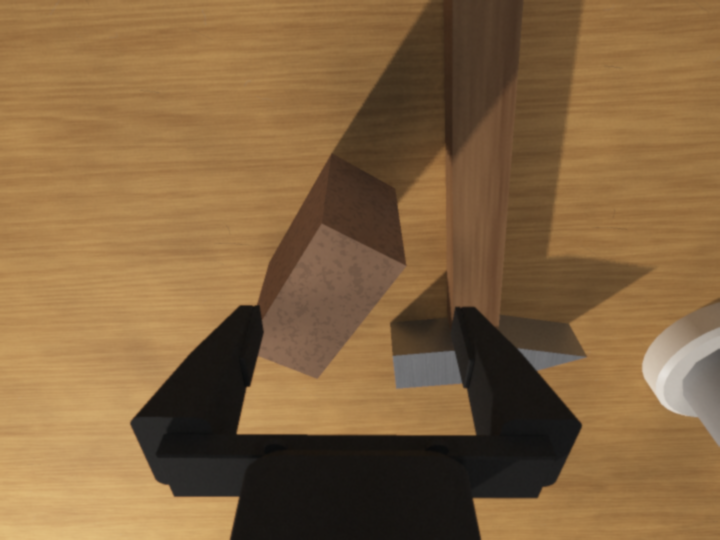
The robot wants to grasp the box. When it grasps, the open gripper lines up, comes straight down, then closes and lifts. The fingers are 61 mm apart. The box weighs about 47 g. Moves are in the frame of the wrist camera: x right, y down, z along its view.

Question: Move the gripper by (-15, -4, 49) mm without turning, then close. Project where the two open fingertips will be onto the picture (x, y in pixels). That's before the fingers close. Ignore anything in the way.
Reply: (251, 296) and (393, 297)

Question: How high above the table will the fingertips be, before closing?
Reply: 60 mm

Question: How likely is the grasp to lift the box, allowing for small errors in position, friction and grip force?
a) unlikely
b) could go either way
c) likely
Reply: c

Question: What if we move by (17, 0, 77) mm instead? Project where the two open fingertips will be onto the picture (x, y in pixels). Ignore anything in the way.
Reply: (331, 301) and (455, 302)

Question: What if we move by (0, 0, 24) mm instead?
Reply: (276, 311) and (439, 312)

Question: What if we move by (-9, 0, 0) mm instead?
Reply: (233, 318) and (424, 319)

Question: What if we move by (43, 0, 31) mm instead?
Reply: (390, 309) and (547, 311)
